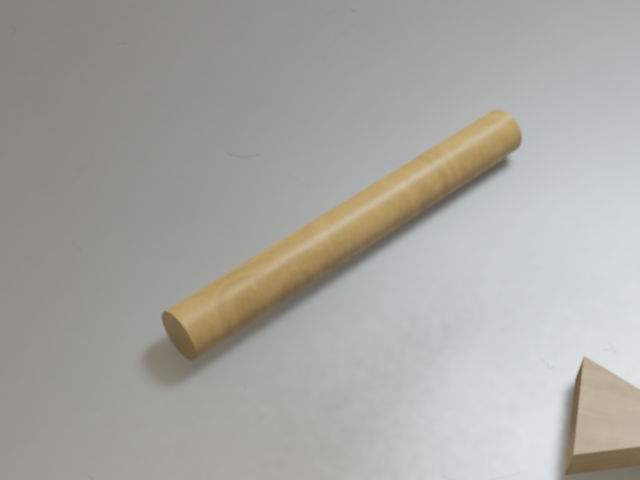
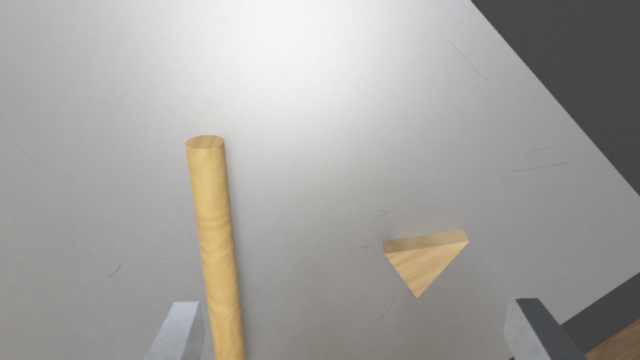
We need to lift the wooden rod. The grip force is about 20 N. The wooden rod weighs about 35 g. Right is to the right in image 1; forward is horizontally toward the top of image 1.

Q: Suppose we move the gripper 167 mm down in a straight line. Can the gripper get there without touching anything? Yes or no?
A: No
